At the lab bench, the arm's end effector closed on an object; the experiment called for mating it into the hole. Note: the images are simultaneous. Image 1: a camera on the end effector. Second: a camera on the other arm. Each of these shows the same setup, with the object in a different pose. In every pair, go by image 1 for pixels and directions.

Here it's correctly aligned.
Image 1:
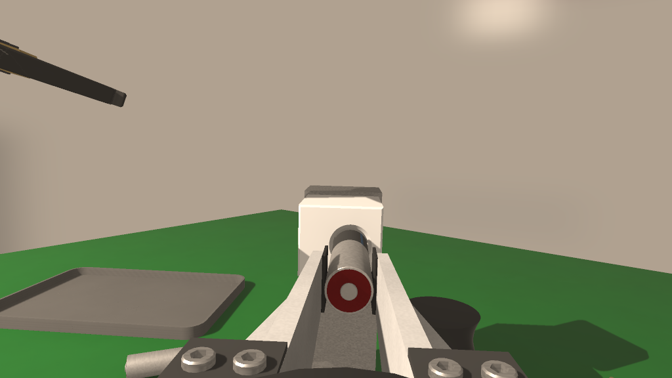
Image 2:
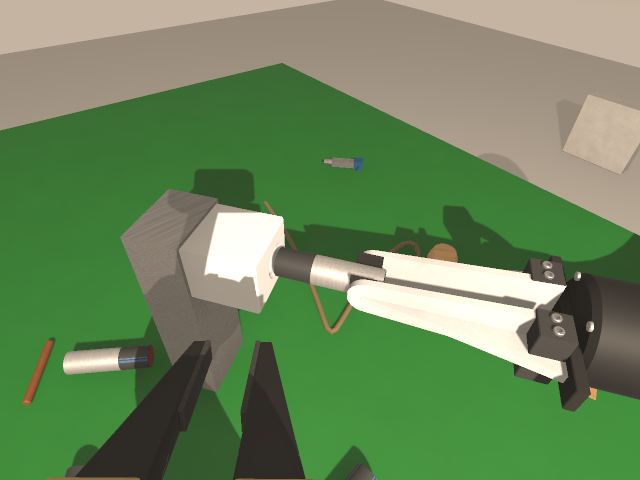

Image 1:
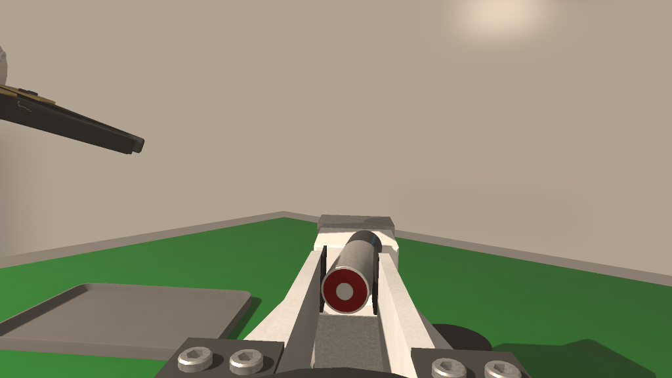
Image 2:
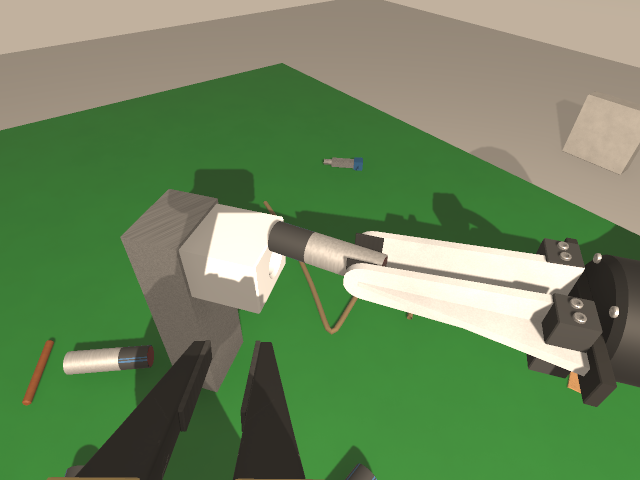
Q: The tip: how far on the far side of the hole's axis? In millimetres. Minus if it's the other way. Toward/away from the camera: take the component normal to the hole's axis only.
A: -21.3
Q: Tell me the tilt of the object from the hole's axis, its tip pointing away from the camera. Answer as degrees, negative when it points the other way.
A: 1
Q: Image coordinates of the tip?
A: x=364, y=247
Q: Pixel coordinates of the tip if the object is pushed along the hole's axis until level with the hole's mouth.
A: x=364, y=246

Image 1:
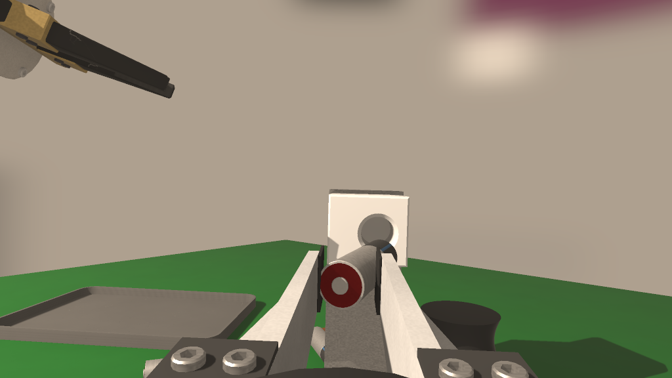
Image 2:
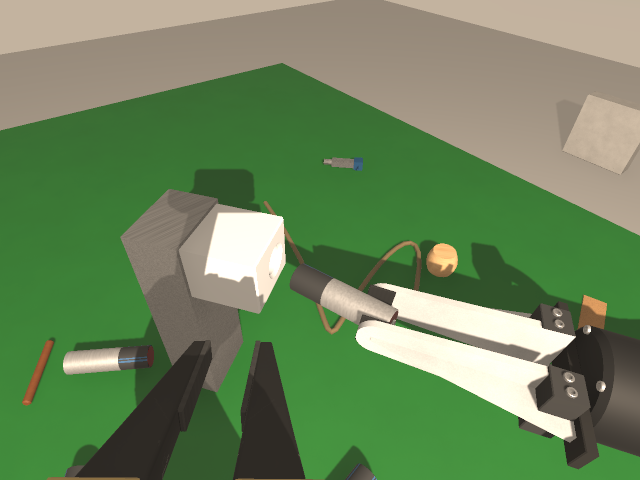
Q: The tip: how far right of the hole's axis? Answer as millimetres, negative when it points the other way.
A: 0.3
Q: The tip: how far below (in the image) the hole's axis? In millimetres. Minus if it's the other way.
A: 10.4
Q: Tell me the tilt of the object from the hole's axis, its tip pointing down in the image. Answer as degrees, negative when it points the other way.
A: 0
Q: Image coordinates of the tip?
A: x=380, y=256
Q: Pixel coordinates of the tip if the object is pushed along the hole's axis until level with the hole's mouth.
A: x=378, y=252

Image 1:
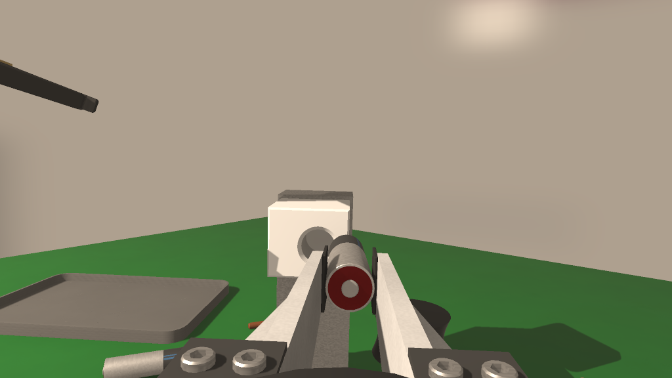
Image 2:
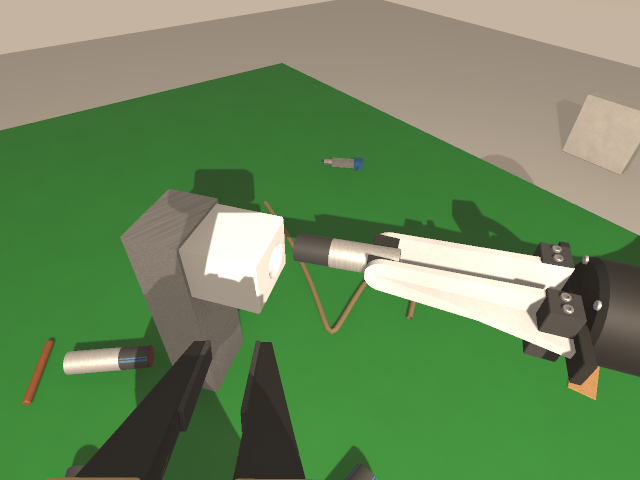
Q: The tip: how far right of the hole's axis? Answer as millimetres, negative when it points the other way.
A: 15.7
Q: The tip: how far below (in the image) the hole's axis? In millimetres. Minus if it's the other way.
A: 0.4
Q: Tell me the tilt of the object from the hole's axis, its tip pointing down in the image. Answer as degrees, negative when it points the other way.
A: 2
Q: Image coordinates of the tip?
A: x=346, y=251
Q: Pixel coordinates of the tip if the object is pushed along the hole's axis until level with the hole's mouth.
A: x=346, y=247
